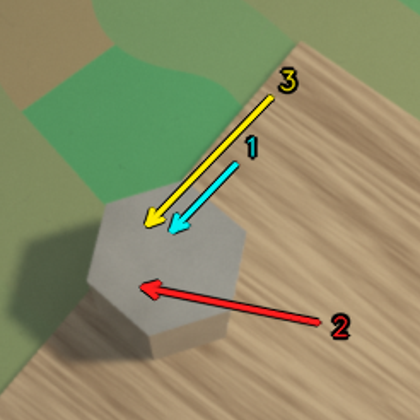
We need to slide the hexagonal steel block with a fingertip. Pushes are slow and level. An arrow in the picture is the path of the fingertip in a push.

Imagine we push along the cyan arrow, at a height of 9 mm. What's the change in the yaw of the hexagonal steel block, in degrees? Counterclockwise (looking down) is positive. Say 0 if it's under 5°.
27
